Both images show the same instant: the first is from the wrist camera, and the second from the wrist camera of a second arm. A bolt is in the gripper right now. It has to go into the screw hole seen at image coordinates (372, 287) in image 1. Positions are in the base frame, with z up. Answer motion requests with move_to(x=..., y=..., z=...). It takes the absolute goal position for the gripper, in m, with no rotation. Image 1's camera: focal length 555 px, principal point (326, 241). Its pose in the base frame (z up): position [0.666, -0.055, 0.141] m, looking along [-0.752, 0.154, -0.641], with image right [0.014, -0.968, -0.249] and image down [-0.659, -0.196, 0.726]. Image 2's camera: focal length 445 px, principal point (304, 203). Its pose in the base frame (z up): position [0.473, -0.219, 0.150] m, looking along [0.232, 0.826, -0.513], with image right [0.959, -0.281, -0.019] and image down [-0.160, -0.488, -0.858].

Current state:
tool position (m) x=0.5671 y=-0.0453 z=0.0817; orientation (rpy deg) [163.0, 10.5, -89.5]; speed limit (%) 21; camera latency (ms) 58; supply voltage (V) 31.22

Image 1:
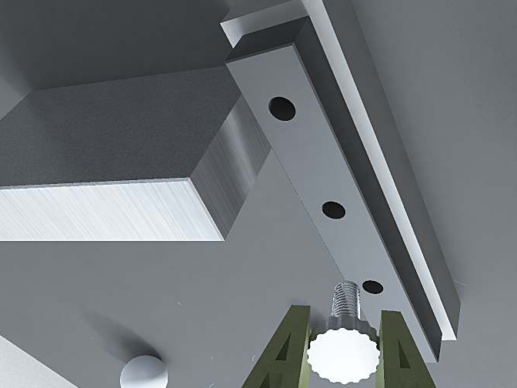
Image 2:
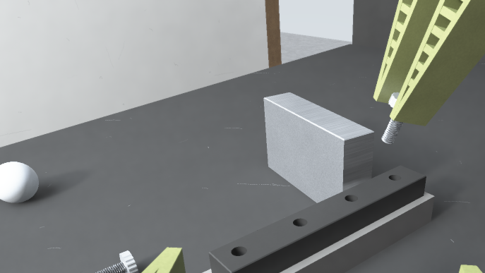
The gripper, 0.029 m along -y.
move_to(x=0.5671, y=-0.0743, z=0.0817)

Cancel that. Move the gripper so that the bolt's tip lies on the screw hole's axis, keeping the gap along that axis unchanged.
move_to(x=0.5230, y=-0.0476, z=0.0817)
